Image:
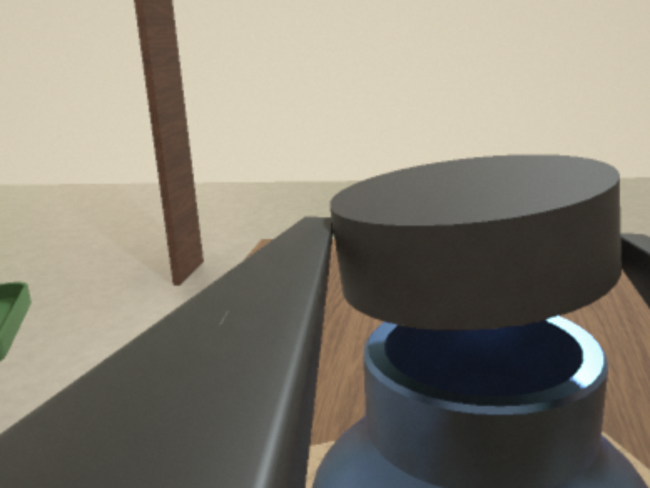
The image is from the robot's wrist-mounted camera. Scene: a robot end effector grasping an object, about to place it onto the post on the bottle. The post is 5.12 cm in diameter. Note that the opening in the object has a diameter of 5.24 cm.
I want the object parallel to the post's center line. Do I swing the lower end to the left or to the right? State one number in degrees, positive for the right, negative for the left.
-6
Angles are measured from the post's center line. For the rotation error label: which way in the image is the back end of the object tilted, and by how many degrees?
Left, 6°
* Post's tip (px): (481, 345)
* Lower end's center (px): (474, 274)
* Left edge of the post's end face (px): (369, 340)
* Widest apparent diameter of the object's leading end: 278 px
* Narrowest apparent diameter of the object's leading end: 95 px
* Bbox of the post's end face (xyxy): [368, 301, 603, 406]
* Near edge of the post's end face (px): (480, 405)
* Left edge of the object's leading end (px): (345, 282)
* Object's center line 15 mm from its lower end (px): (469, 204)
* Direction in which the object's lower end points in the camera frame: [0.15, 0.94, 0.31]
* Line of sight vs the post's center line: 63°
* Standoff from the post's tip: 1.67 cm
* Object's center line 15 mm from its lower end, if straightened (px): (476, 204)
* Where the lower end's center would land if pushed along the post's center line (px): (473, 346)
